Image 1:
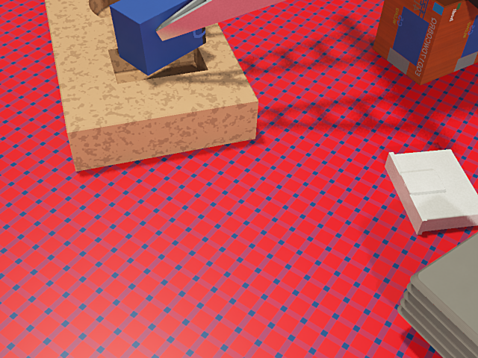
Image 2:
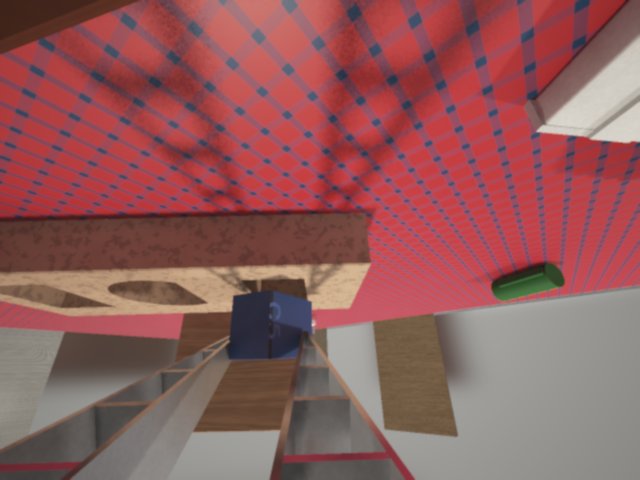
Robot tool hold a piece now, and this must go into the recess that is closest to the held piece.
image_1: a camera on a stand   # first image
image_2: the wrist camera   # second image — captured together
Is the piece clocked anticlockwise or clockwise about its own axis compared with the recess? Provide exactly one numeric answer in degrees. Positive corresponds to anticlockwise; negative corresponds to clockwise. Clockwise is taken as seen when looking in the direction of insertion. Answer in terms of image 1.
28

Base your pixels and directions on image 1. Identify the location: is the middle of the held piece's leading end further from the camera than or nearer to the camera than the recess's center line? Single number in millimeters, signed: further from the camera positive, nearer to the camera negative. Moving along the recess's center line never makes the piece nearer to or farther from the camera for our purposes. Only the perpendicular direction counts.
1.8

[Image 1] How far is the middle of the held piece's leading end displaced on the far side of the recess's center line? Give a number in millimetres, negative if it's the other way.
1.8

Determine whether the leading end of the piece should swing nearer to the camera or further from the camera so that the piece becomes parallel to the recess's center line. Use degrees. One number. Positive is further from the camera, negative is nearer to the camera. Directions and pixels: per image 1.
-1

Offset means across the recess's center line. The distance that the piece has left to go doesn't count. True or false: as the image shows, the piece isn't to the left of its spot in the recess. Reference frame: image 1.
True

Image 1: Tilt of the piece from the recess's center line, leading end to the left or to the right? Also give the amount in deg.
3° right

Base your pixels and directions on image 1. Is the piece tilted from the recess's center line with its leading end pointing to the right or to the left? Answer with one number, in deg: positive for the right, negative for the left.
3

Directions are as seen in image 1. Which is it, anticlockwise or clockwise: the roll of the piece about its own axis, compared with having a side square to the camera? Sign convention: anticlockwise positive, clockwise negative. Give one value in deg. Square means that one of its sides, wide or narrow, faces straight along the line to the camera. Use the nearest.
36

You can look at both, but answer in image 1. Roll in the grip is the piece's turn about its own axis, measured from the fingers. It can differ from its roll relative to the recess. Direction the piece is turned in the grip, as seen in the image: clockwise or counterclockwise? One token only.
counterclockwise

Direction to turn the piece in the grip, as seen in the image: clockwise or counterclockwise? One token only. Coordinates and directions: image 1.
clockwise
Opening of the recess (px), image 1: [157, 59]
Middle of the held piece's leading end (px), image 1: [163, 50]
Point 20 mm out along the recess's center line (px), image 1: [154, 23]
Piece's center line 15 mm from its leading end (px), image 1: [159, 22]
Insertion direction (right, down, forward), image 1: [-0.04, 0.69, 0.72]
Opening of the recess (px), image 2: [279, 292]
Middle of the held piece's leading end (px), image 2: [275, 298]
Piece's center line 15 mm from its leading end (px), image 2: [274, 330]
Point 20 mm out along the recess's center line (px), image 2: [277, 332]
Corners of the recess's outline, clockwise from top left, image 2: [240, 280], [304, 278], [308, 300], [259, 302]
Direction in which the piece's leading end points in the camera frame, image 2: [-0.03, -0.93, 0.38]
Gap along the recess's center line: 4.1 mm
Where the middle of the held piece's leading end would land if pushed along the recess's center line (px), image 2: [275, 290]
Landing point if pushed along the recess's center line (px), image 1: [163, 57]
